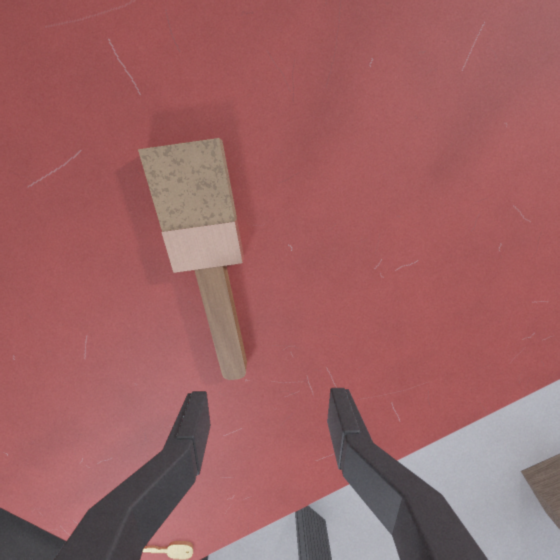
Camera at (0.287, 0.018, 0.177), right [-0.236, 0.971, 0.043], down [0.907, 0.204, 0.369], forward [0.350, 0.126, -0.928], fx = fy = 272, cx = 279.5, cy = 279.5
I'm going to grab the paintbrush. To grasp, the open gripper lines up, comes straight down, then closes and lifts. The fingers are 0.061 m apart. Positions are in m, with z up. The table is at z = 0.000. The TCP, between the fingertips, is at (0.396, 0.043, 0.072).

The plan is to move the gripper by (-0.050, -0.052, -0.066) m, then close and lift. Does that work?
Yes

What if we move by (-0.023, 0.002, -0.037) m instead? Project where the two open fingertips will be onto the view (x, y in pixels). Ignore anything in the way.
(230, 332) and (329, 330)

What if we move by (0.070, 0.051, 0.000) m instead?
(274, 504) and (371, 500)

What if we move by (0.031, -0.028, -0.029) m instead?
(166, 401) and (262, 399)

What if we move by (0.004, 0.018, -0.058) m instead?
(249, 351) and (333, 350)
